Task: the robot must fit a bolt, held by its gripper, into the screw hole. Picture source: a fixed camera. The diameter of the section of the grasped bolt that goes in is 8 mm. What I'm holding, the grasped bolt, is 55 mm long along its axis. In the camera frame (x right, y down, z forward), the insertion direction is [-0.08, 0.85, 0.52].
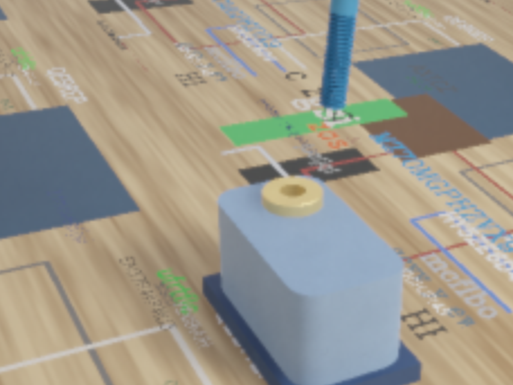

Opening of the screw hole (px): [292, 190]
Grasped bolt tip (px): [332, 105]
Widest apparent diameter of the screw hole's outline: 27 px
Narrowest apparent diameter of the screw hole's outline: 13 px
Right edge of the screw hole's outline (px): [306, 190]
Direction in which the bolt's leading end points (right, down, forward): [-0.17, 0.87, 0.47]
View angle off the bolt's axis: 68°
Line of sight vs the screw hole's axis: 61°
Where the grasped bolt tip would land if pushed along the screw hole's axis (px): [329, 259]

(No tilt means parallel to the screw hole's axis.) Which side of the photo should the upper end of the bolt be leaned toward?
The left.

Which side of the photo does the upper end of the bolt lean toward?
The right.

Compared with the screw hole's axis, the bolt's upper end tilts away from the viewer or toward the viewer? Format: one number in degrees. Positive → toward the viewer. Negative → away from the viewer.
-2

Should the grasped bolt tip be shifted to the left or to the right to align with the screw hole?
Left

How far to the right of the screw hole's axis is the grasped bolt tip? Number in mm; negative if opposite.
+12.2

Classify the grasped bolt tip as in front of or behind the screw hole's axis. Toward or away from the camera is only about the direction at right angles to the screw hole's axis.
In front

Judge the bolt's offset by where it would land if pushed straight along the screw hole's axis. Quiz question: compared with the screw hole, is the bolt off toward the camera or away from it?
Toward it
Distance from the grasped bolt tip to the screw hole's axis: 46.6 mm
